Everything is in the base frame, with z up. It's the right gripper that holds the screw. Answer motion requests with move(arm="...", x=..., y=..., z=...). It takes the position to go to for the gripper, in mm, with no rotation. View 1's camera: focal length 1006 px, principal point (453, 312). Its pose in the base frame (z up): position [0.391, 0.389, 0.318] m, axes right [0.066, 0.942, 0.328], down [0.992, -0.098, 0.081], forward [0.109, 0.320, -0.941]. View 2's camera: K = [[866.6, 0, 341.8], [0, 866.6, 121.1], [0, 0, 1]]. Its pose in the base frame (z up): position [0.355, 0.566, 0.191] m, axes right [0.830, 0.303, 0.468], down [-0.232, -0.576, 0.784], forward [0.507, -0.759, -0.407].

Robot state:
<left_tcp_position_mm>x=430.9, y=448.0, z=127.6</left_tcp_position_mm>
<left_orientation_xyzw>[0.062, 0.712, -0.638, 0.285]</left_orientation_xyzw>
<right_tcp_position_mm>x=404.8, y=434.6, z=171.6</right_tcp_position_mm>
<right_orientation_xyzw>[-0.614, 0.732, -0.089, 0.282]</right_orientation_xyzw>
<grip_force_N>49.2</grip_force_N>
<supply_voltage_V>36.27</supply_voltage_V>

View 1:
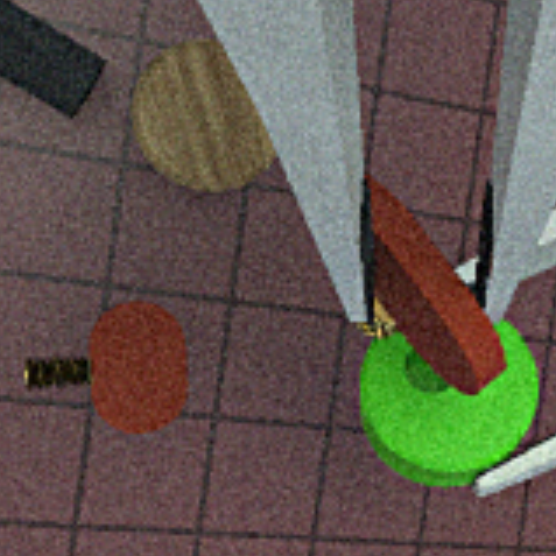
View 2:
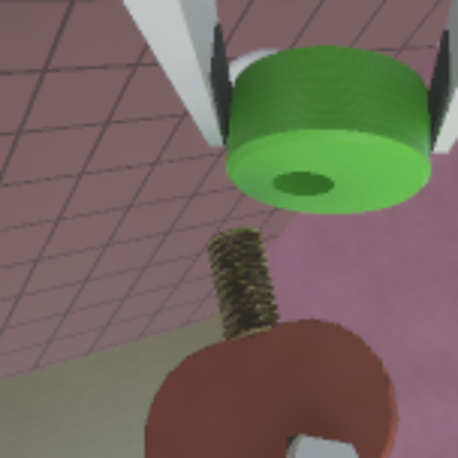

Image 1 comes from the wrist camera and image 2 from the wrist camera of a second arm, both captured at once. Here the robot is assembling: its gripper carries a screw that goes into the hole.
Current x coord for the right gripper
404.8
